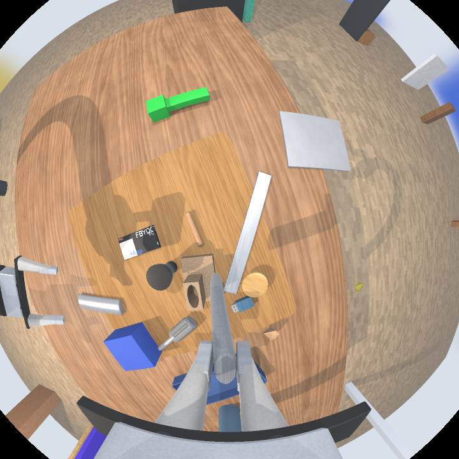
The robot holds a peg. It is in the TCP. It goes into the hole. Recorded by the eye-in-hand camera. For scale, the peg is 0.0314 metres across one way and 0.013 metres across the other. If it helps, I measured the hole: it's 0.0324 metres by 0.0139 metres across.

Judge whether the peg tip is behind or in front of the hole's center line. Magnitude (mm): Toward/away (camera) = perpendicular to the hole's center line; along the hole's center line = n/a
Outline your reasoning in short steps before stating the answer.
Tip at (216, 285), hole at (193, 296)
Gap along the axis ≈ 31.8 mm
Pushed straight in, it lands at (216, 277)
Its miss has a component of 25.1 px toward the viewer
Scale that way ≈ 0.74 px/mm
Offset = 25.1 / 0.74 = 33.9 mm
=> 33.9 mm in front
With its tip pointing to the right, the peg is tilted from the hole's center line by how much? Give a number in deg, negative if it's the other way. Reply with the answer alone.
-6
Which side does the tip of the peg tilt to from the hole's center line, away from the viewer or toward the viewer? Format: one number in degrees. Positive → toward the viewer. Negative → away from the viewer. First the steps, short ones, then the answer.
If it were straight, the peg would be seen about 19° from end-on
It's seen about 27° from end-on
Its tail end leans 27 - 19 = 8° away from the viewer, so its tip points toward the viewer
=> 8
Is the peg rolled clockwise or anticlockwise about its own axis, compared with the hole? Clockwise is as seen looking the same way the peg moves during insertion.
clockwise
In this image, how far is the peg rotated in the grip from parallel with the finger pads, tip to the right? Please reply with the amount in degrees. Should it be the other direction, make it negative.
-7
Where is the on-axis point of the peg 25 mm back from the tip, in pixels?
(217, 297)
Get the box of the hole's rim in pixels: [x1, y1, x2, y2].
[187, 285, 198, 307]
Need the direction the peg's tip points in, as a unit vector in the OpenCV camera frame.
[-0.11, -0.17, 0.98]
